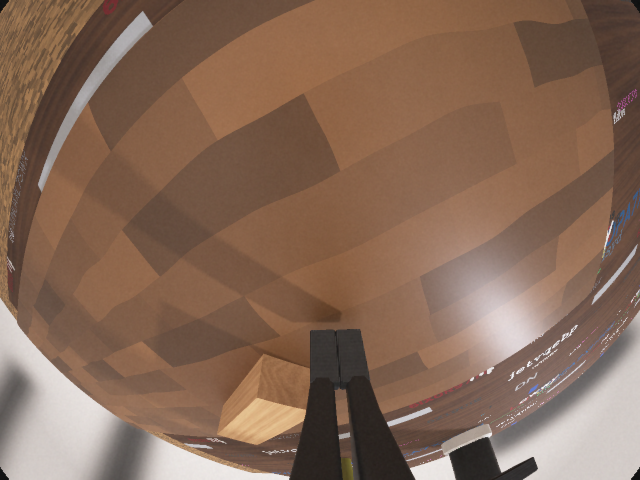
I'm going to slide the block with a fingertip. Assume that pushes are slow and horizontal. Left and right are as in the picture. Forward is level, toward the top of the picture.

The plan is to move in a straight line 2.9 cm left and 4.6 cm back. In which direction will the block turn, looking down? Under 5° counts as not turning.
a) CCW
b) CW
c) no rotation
c
